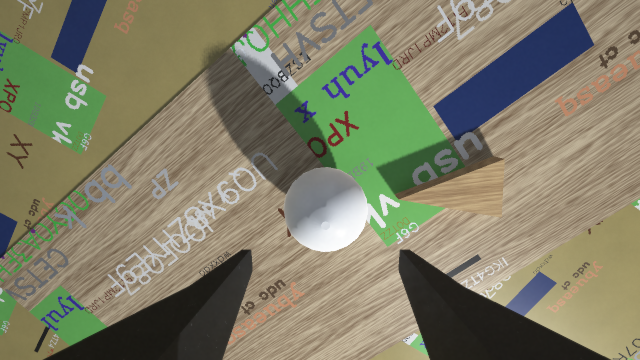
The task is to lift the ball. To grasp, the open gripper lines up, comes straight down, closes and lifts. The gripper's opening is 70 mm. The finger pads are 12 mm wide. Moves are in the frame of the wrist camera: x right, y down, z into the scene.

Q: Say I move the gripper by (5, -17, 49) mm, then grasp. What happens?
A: It slips out of the fingers as they lift.

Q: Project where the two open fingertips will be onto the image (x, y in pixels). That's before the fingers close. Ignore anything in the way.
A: (279, 212) and (385, 212)

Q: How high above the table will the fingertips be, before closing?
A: 52 mm
